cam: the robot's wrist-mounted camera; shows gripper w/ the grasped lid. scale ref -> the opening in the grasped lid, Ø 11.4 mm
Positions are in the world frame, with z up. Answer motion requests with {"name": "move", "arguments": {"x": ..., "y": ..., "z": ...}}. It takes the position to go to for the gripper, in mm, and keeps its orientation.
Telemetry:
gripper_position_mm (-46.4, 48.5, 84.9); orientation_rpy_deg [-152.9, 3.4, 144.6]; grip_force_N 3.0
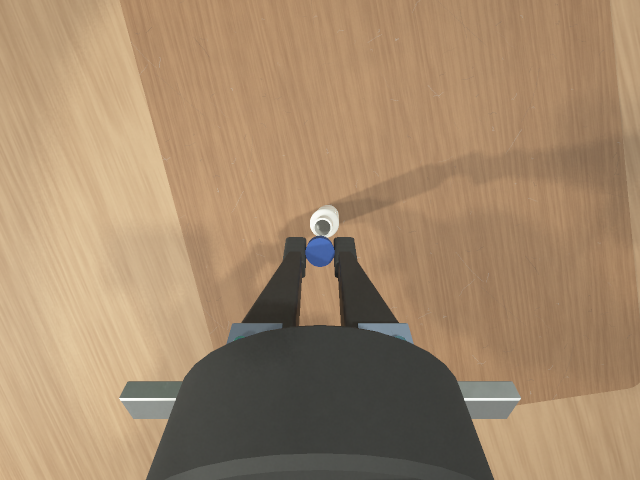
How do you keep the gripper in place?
{"name": "move", "arguments": {"x": -46.4, "y": 48.5, "z": 84.9}}
